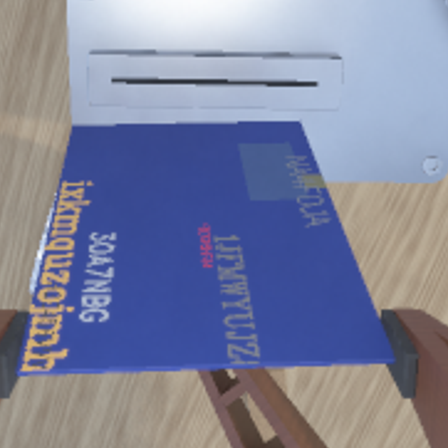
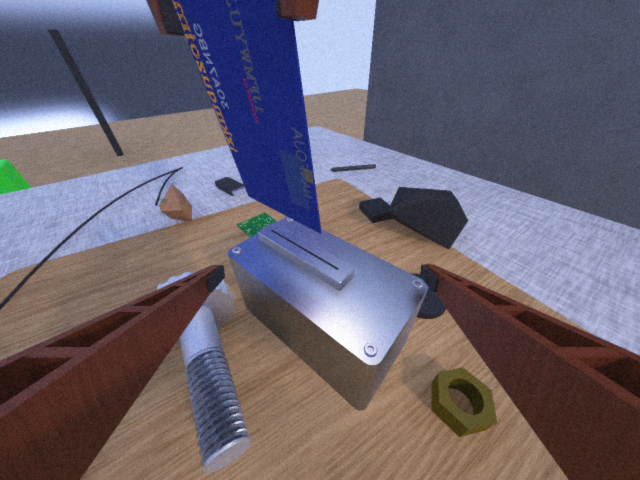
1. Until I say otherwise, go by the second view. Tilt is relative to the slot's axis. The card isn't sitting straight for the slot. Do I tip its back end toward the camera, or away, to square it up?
Away

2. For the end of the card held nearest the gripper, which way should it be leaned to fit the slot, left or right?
right

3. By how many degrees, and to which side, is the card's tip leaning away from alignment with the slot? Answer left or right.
5.9 degrees, right

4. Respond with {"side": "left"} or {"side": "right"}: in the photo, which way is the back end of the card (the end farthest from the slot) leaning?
{"side": "left"}

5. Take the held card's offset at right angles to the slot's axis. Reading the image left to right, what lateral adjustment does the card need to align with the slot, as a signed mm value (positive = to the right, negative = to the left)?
+9 mm

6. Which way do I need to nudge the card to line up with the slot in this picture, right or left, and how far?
Right, 9 mm

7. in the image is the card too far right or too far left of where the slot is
too far left

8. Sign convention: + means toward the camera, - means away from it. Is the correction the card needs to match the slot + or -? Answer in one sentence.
The correction is +.

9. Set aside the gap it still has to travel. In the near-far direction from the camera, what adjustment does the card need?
Move it nearer the camera.
